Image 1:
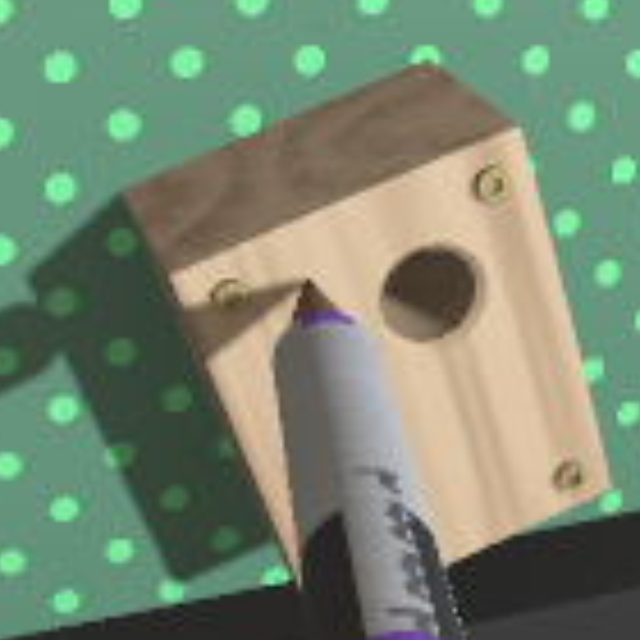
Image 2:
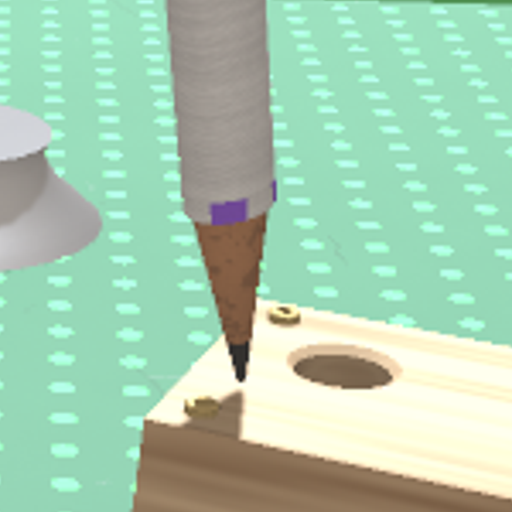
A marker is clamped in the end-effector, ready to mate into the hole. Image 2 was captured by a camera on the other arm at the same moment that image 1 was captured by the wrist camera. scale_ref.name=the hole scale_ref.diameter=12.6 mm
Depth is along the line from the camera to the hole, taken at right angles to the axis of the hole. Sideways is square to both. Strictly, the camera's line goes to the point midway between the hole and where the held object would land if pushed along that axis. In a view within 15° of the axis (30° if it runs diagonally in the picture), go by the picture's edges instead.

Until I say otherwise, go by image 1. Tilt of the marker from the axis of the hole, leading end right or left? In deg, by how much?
Right, 7 degrees
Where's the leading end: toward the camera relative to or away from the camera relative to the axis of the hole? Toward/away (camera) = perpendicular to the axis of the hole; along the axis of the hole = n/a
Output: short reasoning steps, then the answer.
Image 1: leading end at (308, 283), hole at (431, 299)
Image 2: leading end at (241, 379), hole at (343, 365)
Let g be the gap along the axis, d the offset away from image 1's camera, and s the offset to the right in image 1
s ≈ -10.2 mm
In image 1 it looks -10.9 mm out along the axis: 0.54 g + 0.84 d + 0.04 s = -10.9
In image 2 it looks -3.2 mm out along the axis: 0.93 g + 0.04 d + 0.38 s = -3.2
Solving: g = 1.3 mm, d = -13.3 mm
=> Toward
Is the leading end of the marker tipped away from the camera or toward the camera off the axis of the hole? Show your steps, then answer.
Leading end at (308, 283)
50 mm back along its center line: (350, 472)
If it were straight, that would be at (470, 503)
The difference has a component of 89.3 px toward the camera
At about 8.95 px/mm, that's 89.3 / 8.95 = 10.0 mm
Its back end leans asin(10.0 / 50) = 12° that way, so its leading end points away from the camera
=> Away
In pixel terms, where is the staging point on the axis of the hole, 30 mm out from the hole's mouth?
(532, 414)
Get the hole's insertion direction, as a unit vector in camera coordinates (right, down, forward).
[-0.22, -0.56, 0.80]
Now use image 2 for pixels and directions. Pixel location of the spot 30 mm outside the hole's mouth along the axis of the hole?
(386, 134)
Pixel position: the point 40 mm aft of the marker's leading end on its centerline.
(220, 76)
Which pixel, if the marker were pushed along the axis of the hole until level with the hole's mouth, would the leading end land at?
(240, 389)
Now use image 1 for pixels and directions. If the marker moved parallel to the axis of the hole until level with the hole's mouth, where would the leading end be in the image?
(304, 279)
